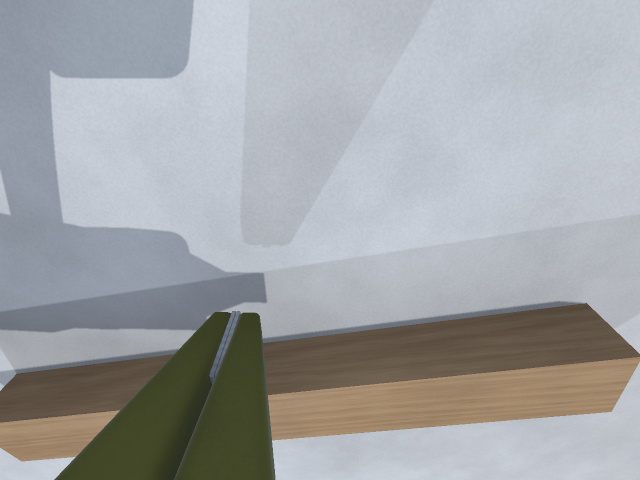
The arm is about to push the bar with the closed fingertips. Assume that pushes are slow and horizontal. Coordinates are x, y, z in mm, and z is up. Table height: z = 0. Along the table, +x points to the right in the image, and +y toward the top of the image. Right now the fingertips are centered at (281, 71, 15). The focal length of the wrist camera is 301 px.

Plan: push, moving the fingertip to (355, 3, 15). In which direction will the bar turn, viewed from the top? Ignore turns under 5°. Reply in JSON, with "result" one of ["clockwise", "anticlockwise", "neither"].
{"result": "clockwise"}

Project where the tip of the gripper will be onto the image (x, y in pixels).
(417, 426)

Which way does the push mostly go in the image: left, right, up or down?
right

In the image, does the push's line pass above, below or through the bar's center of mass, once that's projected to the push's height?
Above it

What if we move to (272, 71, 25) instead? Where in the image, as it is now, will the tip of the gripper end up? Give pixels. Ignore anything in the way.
(204, 344)
